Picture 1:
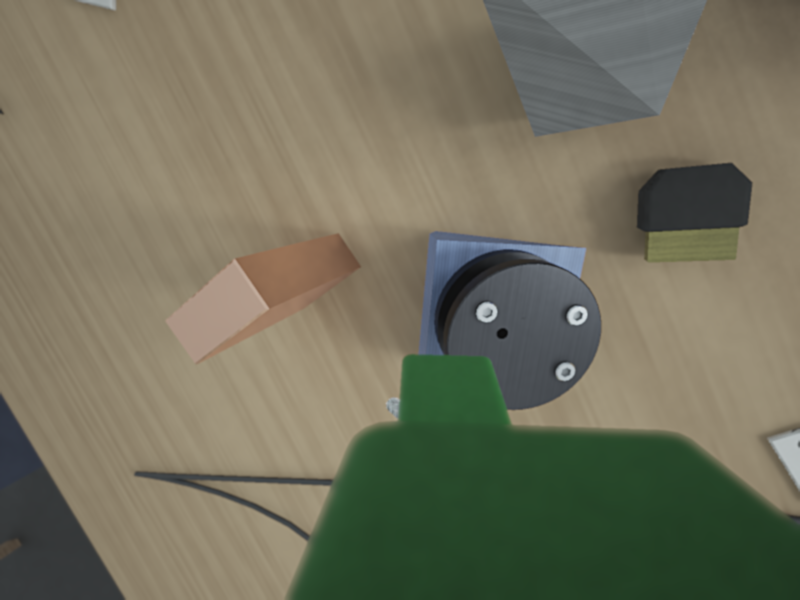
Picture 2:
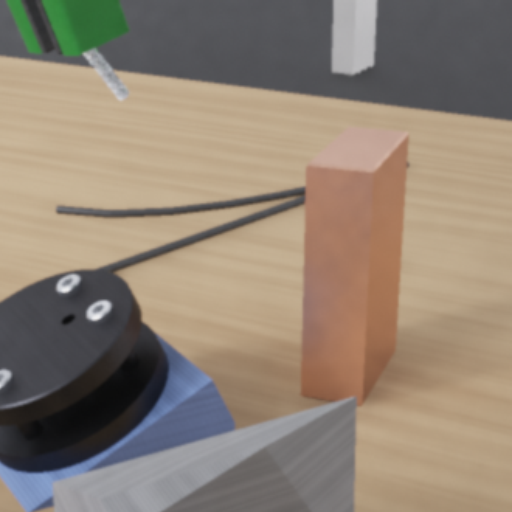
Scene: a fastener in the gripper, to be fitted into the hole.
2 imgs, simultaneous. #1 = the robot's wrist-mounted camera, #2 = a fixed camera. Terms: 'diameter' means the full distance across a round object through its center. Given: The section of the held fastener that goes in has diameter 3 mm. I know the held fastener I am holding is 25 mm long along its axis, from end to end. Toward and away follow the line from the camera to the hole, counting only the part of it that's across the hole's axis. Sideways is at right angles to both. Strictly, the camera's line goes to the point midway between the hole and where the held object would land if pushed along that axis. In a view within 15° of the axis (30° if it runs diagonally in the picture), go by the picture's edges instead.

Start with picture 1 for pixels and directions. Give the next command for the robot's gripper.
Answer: Swing the fastener's back end 19 degrees left and 5 degrees away from the camera, pivoting on its leading end. Move the fastener 31.6 mm right and 18.9 mm away from the camera. Then push it straight in.
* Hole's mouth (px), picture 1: x=502, y=333
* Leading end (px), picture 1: x=392, y=404
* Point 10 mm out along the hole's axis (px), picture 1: x=514, y=347
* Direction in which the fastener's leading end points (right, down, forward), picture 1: [-0.35, -0.05, 0.94]
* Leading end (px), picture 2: x=123, y=95
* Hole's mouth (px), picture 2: x=68, y=319
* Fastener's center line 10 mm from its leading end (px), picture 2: x=101, y=66
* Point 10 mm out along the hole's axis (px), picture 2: x=49, y=287
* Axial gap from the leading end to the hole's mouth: 39.2 mm
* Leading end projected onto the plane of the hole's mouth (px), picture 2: x=191, y=232
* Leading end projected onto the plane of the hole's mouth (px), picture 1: x=381, y=332
